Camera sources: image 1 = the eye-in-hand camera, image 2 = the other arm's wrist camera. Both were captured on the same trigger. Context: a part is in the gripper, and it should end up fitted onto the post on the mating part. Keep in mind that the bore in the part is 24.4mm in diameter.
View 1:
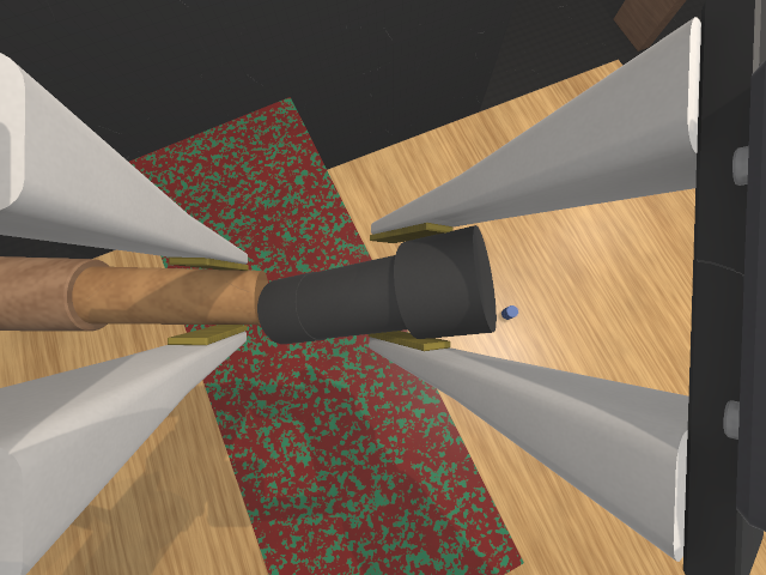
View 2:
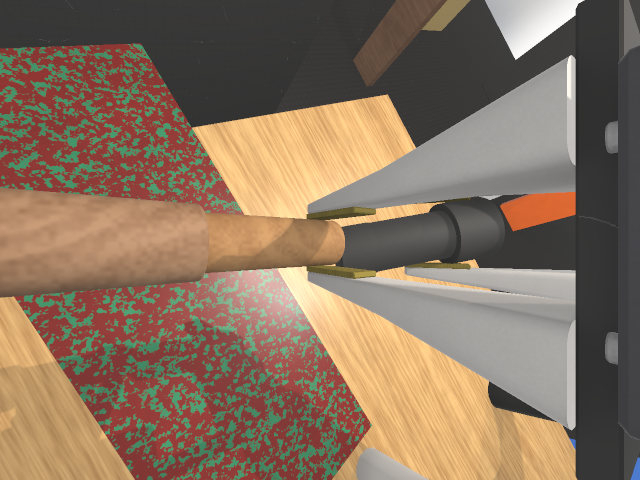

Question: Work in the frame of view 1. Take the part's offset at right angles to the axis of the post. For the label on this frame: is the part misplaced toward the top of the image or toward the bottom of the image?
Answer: Bottom
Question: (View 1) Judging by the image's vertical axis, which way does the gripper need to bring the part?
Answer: Up
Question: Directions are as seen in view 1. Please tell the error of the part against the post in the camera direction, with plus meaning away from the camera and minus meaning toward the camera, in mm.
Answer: +4.3 mm
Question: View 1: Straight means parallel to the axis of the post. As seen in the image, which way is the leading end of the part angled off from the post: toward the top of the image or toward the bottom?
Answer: bottom
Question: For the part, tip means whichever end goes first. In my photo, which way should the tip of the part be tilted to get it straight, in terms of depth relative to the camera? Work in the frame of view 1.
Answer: Toward the camera
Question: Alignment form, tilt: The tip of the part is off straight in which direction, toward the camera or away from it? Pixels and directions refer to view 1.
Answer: The tip is off straight by 32° away from the camera.
